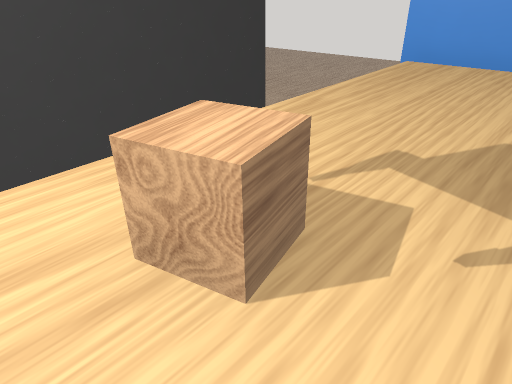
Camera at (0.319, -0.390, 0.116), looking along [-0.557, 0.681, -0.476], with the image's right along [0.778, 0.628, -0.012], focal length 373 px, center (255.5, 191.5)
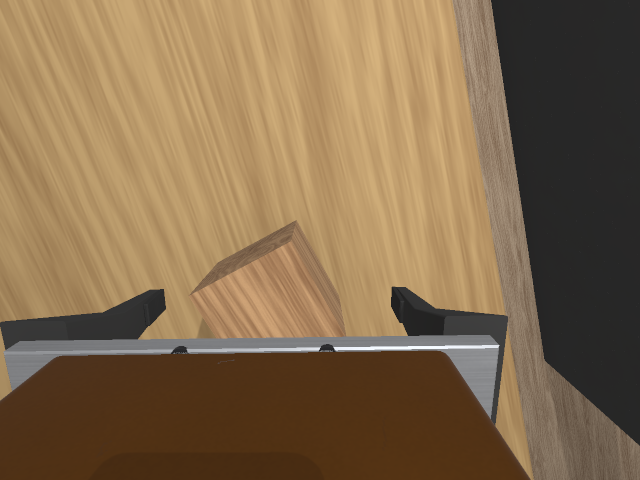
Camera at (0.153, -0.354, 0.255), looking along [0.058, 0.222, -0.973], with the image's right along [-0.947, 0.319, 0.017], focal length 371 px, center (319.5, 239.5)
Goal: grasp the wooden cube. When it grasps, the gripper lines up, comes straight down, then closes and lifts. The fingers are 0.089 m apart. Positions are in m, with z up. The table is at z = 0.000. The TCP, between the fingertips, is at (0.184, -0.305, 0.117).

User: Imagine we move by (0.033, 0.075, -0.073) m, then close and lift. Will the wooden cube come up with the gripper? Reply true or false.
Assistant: false

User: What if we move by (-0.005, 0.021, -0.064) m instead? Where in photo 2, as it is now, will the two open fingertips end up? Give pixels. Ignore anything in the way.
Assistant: (231, 286) and (386, 284)

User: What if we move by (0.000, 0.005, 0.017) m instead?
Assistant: (152, 329) and (404, 326)
